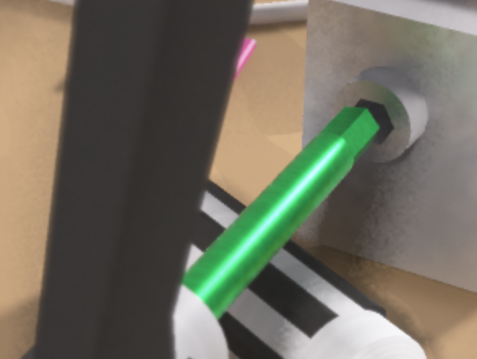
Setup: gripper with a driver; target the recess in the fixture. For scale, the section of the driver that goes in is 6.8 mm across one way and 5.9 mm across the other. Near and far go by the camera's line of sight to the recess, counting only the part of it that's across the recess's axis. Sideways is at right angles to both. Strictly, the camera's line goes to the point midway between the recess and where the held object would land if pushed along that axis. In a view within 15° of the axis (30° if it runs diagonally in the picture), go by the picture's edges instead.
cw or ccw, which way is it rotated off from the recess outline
ccw
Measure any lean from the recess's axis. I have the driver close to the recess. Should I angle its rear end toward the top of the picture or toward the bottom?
Top
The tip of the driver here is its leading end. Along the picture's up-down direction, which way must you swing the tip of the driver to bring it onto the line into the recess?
Downward
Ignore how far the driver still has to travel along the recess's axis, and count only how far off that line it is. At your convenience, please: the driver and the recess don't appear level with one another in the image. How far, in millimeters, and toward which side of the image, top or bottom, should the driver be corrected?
Toward the bottom, 1 mm
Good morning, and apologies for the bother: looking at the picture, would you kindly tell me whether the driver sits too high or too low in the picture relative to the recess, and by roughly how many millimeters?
Too high, by 1 mm
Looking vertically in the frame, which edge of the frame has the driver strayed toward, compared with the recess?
The top edge
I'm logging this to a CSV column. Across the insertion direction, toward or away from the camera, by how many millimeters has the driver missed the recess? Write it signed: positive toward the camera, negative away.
1
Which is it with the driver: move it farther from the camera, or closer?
Move it farther from the camera, 1 mm.
